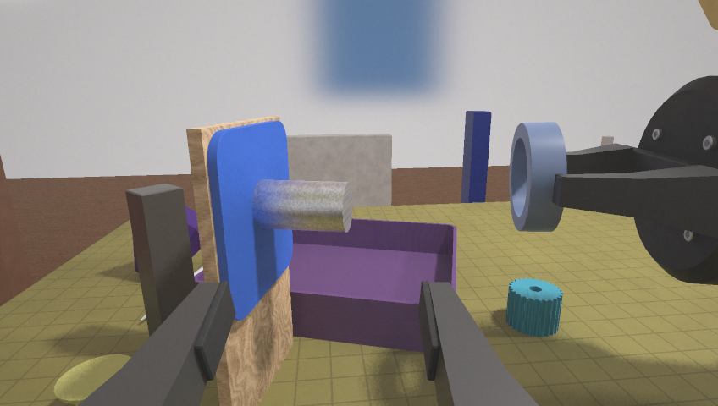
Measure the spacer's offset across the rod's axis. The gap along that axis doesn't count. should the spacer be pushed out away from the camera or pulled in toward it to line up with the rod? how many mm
pulled in toward the camera, 13.2 mm
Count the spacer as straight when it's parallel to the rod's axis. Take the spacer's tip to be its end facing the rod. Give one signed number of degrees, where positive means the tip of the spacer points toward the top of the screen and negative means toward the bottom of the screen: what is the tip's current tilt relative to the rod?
-1.8
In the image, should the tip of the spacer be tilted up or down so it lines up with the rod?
up
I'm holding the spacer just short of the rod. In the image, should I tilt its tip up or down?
Up
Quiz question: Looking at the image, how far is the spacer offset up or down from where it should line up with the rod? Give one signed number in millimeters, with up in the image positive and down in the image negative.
+14.3 mm
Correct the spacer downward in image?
Yes
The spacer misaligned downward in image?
No
